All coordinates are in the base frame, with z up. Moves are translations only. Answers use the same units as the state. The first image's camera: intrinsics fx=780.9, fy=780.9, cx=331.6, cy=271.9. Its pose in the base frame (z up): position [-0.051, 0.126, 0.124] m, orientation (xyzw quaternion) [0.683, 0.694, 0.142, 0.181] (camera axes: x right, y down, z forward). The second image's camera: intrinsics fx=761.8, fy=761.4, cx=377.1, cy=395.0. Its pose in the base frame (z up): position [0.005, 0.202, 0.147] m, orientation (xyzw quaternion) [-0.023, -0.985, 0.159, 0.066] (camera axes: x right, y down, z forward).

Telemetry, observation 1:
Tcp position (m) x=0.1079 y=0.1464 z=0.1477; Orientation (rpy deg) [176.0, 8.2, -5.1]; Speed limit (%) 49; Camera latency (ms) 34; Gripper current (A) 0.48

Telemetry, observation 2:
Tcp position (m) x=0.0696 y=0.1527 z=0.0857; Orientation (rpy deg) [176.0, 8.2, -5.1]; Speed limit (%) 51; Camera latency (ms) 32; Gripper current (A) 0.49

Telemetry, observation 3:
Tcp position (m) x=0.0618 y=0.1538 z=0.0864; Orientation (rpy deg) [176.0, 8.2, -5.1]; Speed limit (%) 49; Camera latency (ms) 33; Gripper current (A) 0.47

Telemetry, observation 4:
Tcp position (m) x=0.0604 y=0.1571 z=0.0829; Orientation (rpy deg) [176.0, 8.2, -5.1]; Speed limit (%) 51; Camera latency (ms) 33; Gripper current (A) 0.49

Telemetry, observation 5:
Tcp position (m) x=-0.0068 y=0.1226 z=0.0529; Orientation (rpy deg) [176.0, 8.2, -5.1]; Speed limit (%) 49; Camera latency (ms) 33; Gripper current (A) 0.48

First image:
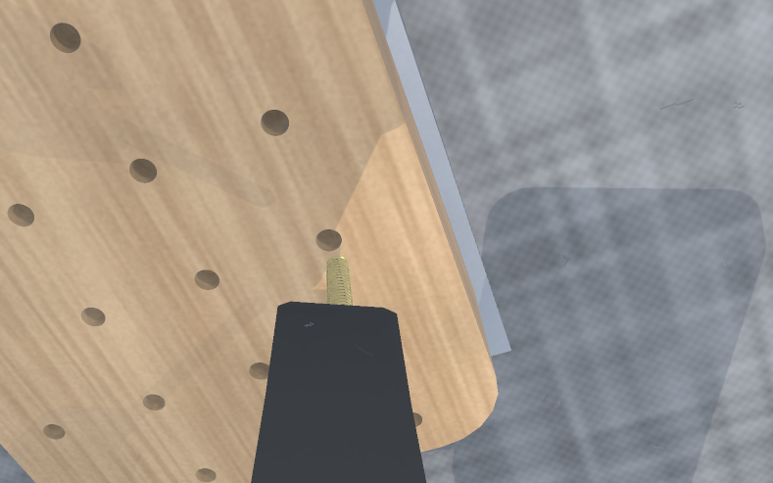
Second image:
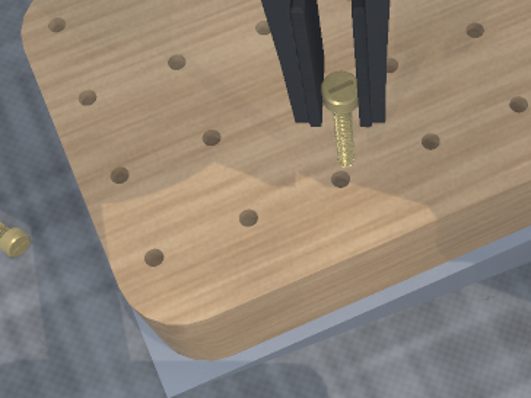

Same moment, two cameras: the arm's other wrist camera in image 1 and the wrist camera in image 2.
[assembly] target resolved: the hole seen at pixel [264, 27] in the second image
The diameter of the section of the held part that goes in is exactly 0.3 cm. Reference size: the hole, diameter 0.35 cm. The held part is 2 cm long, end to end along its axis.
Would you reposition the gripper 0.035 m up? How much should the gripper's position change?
x=0.0000 y=0.0000 z=0.0350

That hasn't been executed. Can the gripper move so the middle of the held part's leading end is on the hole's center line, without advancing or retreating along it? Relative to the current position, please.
x=0.0144 y=-0.0351 z=-0.0001

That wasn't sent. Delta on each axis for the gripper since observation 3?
x=-0.0686 y=-0.0312 z=-0.0335
